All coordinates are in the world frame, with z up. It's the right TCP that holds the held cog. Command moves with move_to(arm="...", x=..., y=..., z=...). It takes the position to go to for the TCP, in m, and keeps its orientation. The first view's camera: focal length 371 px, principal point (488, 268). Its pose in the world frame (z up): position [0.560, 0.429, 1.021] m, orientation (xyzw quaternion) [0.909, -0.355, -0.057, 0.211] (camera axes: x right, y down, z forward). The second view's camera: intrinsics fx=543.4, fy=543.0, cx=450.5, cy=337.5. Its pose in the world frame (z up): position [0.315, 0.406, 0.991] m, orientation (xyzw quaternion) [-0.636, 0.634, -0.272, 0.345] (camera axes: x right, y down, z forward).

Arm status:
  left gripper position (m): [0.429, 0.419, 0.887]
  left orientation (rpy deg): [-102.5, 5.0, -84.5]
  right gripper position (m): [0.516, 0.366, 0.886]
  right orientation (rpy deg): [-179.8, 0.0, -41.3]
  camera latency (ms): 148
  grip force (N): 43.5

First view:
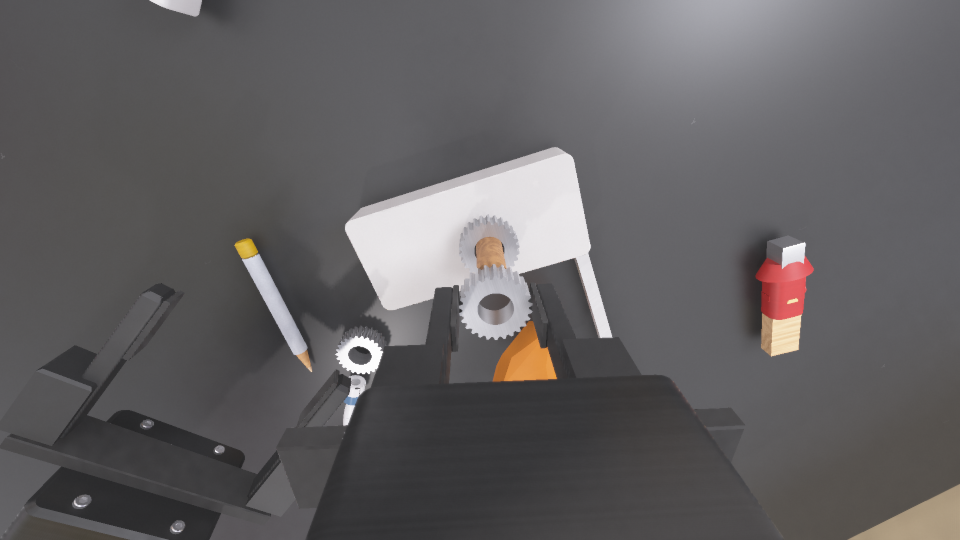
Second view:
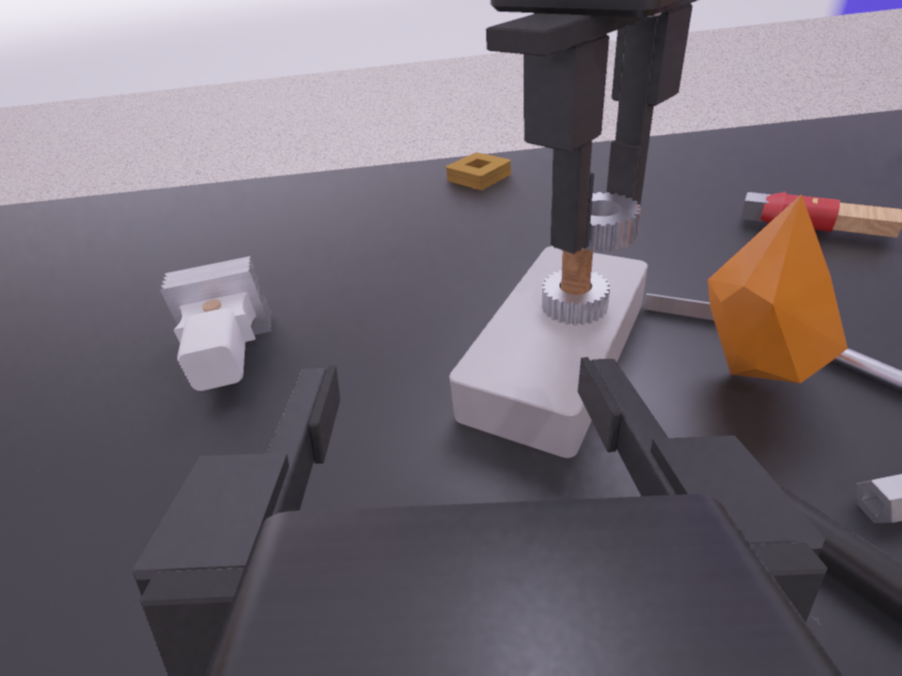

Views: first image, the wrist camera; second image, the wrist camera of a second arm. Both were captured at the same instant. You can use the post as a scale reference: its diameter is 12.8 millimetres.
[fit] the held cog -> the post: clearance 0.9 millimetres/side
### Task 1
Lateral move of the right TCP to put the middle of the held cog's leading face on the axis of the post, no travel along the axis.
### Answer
move_to(arm="right", x=0.521, y=0.373, z=0.886)
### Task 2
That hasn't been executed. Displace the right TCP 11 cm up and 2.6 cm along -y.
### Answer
move_to(arm="right", x=0.516, y=0.340, z=0.996)
